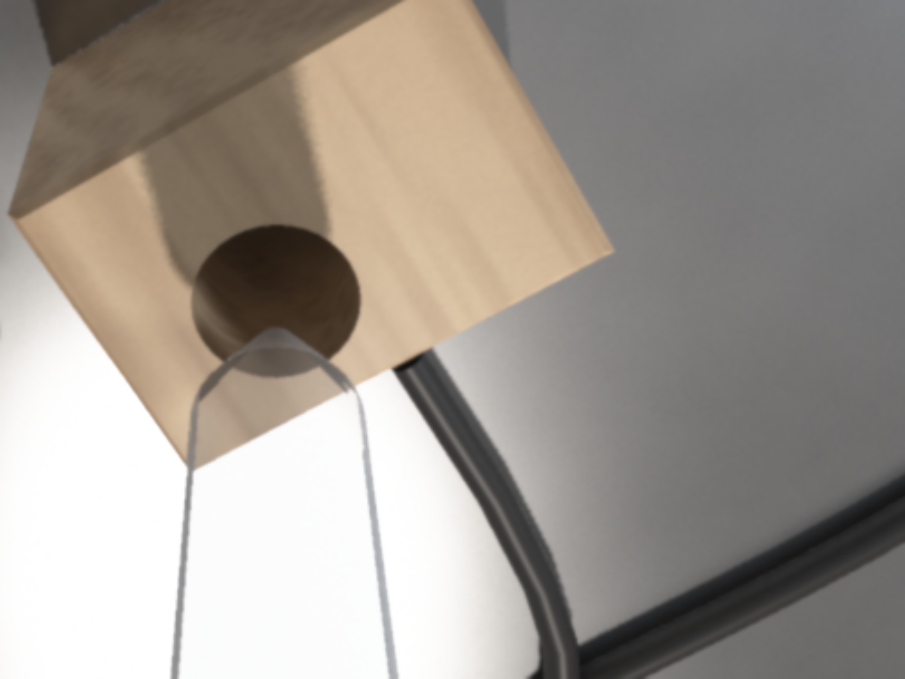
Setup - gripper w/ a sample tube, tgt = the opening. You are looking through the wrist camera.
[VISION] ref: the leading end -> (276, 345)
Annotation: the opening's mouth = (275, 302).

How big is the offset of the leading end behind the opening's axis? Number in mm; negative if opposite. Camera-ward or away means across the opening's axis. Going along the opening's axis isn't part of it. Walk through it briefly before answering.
Leading end at (276, 345), opening at (275, 302)
Gap along the axis ≈ 1.2 mm
Pushed straight in, it lands at (275, 340)
Its miss has a component of 38.1 px away from the viewer
Scale that way ≈ 7.17 px/mm
Offset = 38.1 / 7.17 = 5.3 mm
Final answer: +5.3
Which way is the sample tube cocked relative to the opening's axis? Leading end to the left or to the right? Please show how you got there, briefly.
Leading end at (276, 345)
50 mm back along its center line: (282, 618)
If it were straight, that would be at (303, 616)
The difference has a component of 21.1 px to the left
At about 10.86 px/mm, that's 21.1 / 10.86 = 1.9 mm
Its rear end leans asin(1.9 / 50) = 2° that way, so its leading end points to the right
Final answer: right
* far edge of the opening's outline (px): (283, 377)
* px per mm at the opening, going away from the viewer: 7.2
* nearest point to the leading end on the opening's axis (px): (276, 306)
